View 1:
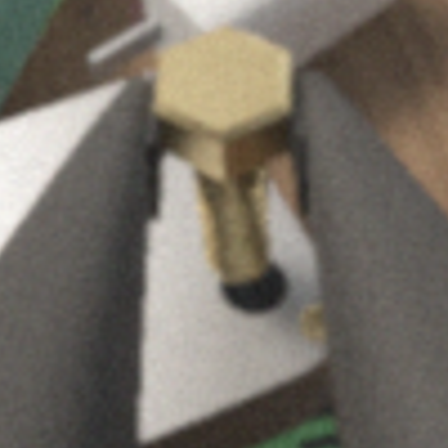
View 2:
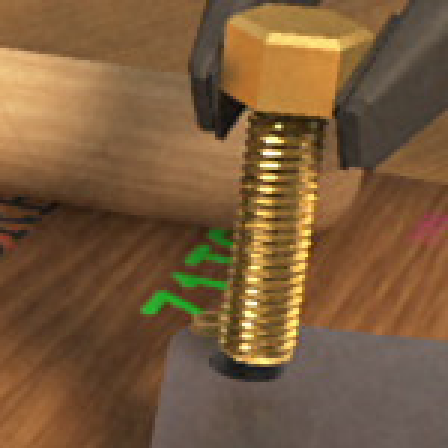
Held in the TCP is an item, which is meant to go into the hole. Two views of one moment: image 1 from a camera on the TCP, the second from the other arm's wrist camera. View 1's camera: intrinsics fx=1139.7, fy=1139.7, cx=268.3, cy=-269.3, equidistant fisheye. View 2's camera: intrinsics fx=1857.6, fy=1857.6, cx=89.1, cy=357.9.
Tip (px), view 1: [237, 253]
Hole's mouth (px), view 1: [254, 284]
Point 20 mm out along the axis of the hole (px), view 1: [252, 220]
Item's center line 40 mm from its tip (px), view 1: [224, 98]
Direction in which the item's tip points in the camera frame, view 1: [0.02, 0.82, 0.58]
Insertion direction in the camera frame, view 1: [0.00, 0.81, 0.58]
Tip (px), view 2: [255, 349]
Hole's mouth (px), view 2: [247, 365]
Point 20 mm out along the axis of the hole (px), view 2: [264, 226]
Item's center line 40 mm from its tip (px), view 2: [296, 54]
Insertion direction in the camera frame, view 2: [-0.08, 0.91, 0.42]
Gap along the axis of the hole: 4.2 mm
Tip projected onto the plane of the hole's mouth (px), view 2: [251, 378]
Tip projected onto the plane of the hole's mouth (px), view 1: [238, 266]
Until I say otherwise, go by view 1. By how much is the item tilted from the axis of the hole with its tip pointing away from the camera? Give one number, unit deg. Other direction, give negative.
0
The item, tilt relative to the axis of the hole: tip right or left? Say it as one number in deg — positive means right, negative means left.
1
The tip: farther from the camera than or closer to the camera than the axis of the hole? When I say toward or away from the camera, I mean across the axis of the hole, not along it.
Farther
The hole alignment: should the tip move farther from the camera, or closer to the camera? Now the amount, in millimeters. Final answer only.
Closer, 3.3 mm
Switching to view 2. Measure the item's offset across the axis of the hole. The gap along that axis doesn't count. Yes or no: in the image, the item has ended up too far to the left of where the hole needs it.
No
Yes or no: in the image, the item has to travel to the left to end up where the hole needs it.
Yes
